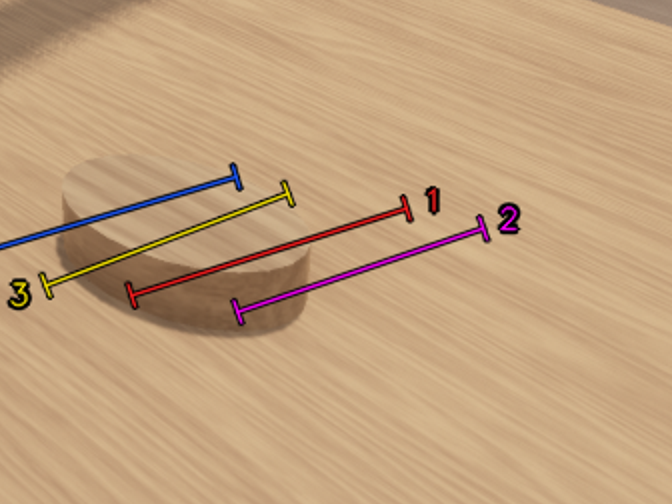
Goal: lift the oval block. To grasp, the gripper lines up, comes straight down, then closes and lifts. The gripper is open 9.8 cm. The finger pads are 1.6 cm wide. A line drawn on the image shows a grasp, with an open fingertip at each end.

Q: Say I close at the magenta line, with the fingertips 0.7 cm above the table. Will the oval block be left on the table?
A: Yes
